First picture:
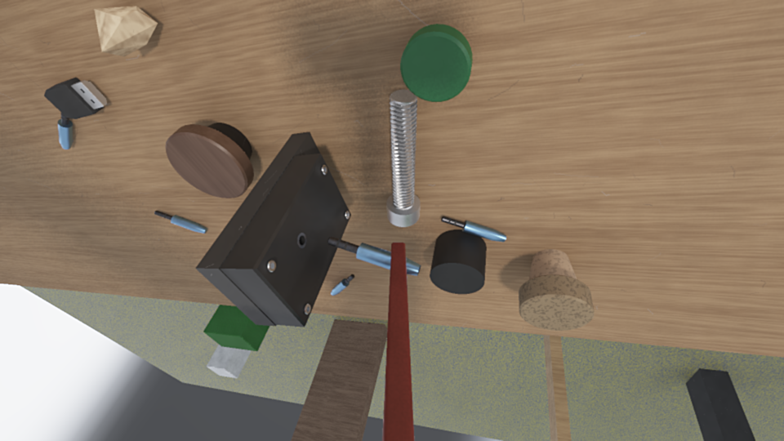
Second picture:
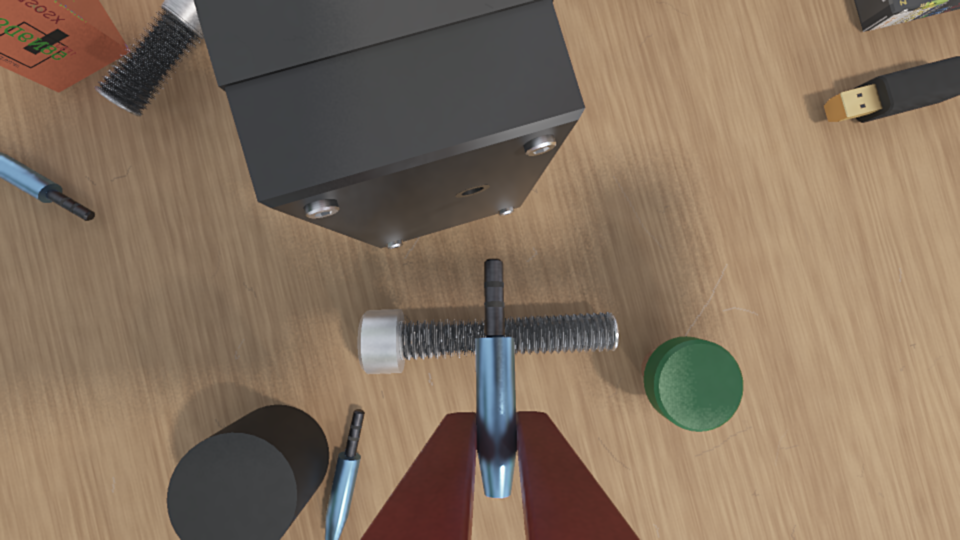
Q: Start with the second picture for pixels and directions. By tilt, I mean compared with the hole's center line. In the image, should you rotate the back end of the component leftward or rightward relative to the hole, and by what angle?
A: Rightward, 15.5°
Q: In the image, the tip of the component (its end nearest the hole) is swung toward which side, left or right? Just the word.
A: right
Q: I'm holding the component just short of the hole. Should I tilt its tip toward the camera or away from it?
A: Toward the camera.
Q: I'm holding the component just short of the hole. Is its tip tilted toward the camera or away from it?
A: Away from the camera.
